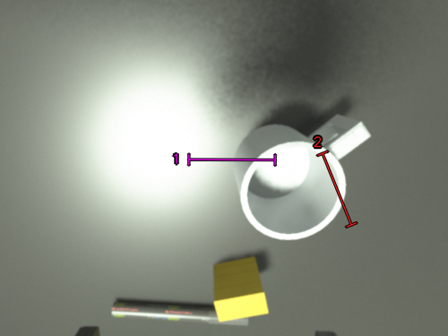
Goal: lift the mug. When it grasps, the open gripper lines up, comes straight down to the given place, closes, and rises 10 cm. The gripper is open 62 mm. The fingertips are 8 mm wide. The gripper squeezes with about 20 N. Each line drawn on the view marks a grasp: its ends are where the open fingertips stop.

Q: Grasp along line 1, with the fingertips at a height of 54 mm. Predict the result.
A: It's held firmly, and lifts cleanly.
